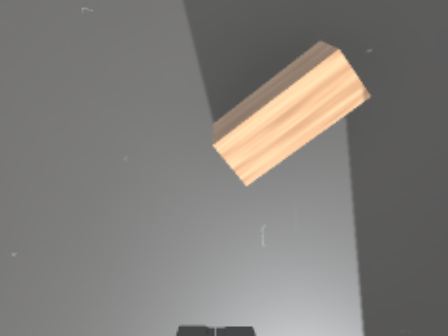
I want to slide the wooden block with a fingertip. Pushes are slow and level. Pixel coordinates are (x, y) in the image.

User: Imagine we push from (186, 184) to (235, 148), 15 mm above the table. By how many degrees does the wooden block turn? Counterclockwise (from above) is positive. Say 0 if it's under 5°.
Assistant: 0
